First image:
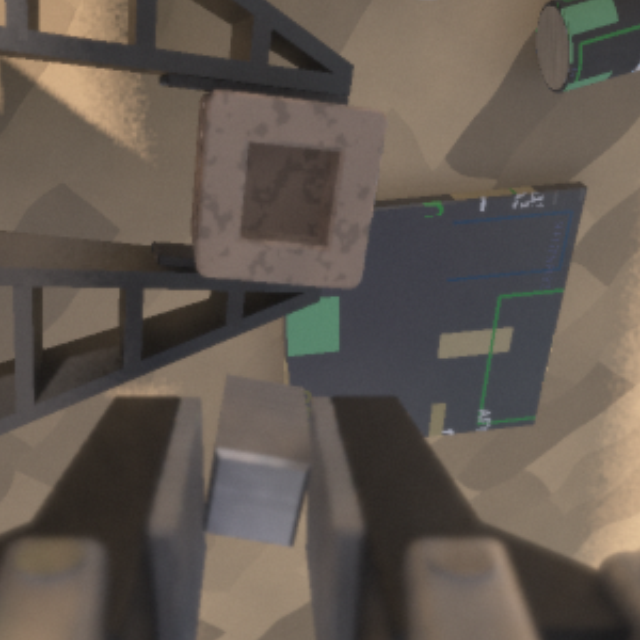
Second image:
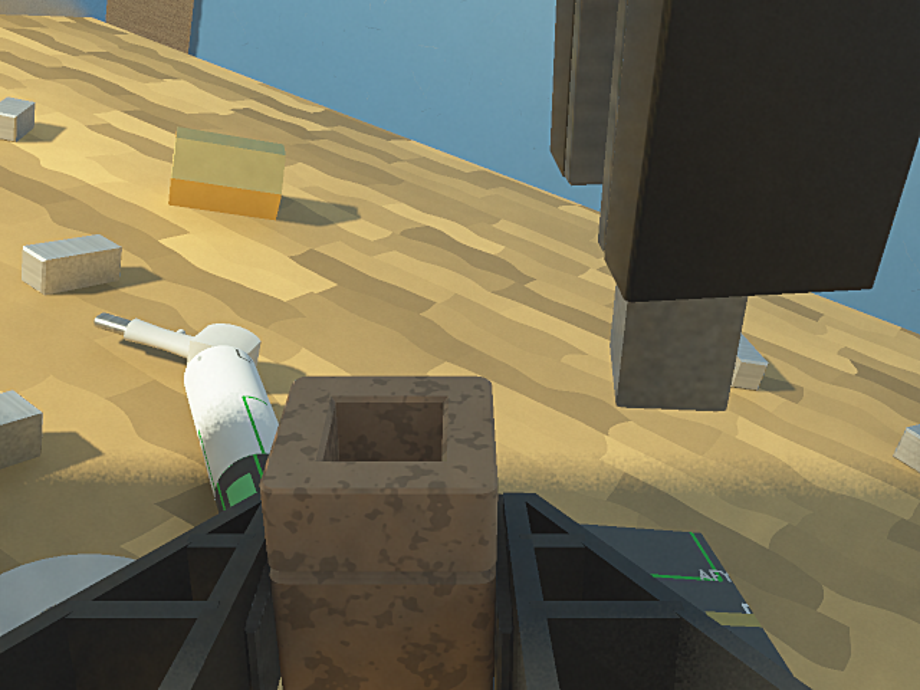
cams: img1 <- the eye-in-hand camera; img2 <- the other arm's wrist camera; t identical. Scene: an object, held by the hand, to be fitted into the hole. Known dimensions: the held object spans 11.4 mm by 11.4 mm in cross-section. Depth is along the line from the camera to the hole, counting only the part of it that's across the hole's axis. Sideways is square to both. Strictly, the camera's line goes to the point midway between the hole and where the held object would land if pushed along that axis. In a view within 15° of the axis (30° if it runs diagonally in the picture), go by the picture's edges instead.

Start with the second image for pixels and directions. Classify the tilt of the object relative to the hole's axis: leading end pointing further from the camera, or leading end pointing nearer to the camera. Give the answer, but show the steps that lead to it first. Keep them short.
Leading end at (664, 382)
10 mm back along its center line: (675, 303)
If it were straight, that would be at (673, 298)
The difference has a component of 5.0 px nearer to the camera
At about 4.11 px/mm, that's 5.0 / 4.11 = 1.2 mm
Its rear end leans asin(1.2 / 10) = 7° that way, so its leading end points further from the camera
Answer: further
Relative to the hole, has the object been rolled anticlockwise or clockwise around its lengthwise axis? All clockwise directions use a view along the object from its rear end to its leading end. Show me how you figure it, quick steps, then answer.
Across its leading end, its midline runs from (619, 380) to (710, 384)
Matched to the hole, that would run from (619, 382) to (709, 382)
So it's rolled about 4° clockwise
Answer: clockwise
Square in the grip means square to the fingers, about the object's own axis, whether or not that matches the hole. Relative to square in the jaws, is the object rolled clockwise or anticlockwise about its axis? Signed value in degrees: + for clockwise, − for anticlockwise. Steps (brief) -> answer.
Across its leading end, its midline runs from (619, 380) to (710, 384)
Square in the fingers, that would run from (620, 385) to (708, 379)
So it's rolled about 10° clockwise
Answer: 10
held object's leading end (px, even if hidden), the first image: (258, 414)
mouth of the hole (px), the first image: (289, 196)
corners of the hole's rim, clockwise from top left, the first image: (249, 141), (341, 152), (327, 246), (239, 238)
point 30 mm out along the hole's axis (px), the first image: (331, 229)
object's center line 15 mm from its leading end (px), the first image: (256, 456)
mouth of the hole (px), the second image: (385, 426)
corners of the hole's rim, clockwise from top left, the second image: (335, 398), (443, 398), (441, 458), (321, 458)
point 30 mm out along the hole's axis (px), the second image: (375, 170)
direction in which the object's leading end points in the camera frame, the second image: [0.00, 0.83, 0.56]
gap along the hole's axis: 6.8 mm
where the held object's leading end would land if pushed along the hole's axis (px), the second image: (658, 435)
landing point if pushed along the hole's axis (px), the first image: (253, 398)
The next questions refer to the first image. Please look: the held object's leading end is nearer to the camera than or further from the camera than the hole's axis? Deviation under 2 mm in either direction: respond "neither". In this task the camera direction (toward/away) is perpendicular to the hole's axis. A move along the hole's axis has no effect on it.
further
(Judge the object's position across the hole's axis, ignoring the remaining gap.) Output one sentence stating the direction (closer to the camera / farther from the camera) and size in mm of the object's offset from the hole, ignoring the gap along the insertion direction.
The object is 24.8 mm farther from the camera.
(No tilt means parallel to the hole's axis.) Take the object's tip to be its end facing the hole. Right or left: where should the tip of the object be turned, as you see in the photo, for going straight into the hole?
left
